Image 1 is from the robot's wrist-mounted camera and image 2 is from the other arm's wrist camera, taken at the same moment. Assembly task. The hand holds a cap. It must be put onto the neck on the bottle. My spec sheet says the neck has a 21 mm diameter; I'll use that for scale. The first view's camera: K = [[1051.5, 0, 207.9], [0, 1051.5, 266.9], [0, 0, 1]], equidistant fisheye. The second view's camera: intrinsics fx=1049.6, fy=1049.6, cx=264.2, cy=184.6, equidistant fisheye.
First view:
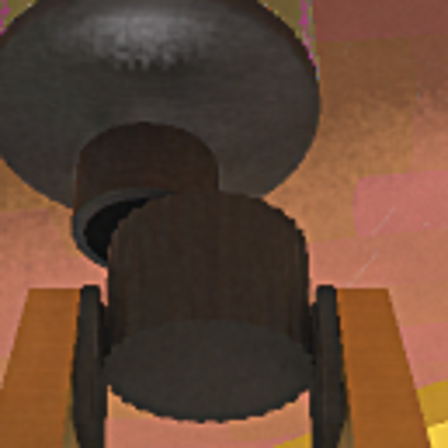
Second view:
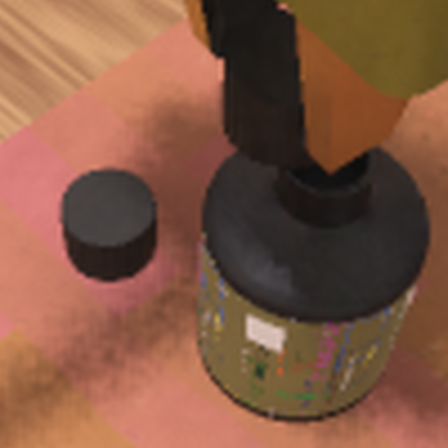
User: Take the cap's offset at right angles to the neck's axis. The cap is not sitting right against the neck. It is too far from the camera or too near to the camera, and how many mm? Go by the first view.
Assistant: Too near to the camera, by 6.4 mm.
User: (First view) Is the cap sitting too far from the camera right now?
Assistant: No
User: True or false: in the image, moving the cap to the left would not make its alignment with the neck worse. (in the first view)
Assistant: True
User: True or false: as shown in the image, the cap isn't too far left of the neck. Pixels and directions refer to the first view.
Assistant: True
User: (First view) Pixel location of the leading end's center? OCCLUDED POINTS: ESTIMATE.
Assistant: (208, 252)
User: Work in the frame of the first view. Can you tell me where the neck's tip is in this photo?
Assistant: (144, 236)
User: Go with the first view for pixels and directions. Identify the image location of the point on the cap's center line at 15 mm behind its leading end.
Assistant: (208, 350)
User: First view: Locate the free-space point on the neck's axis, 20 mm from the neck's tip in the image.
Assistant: (139, 359)
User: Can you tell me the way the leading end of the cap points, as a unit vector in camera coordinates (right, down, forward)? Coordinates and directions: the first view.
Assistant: [0.00, -0.82, 0.57]
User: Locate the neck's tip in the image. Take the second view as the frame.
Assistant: (330, 154)
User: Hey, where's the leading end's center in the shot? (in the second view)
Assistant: (284, 118)
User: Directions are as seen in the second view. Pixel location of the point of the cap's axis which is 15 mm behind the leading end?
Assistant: (291, 69)
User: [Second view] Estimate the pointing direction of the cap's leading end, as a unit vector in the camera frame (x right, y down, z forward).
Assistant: [-0.07, 0.59, 0.80]
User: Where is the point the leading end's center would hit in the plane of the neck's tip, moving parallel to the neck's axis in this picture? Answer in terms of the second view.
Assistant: (281, 140)
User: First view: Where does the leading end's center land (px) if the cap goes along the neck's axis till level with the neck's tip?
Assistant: (208, 210)
